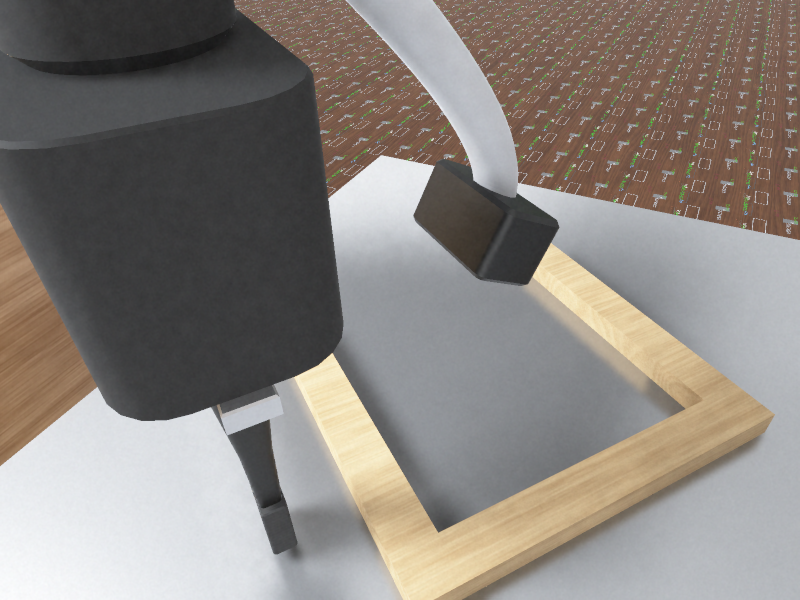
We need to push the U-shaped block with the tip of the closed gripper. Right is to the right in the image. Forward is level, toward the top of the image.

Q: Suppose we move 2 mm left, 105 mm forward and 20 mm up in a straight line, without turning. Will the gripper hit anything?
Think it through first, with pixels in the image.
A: Path of the gripper's tip: [278, 528] to [302, 305]
Height above the table: 5 mm to 24 mm
Nothing is in the way.
Answer: No
